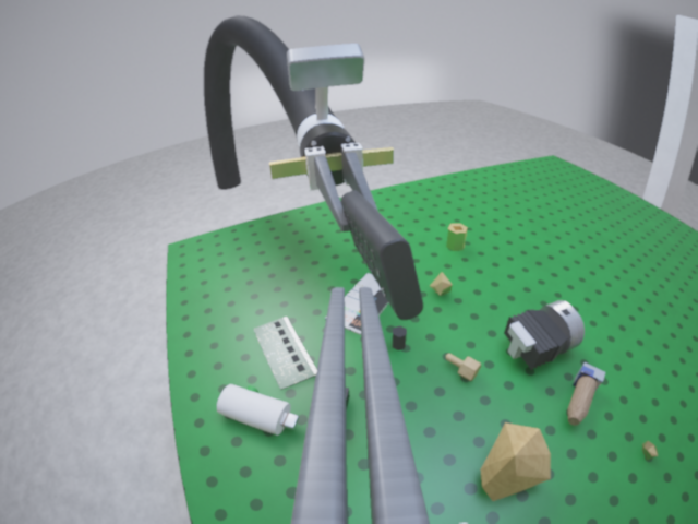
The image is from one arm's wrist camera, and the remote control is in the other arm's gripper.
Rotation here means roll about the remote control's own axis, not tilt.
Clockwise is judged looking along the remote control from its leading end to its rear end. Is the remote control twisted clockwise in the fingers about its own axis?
no
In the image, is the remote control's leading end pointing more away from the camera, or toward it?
toward
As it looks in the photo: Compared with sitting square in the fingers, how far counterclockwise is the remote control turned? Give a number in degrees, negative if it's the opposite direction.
12
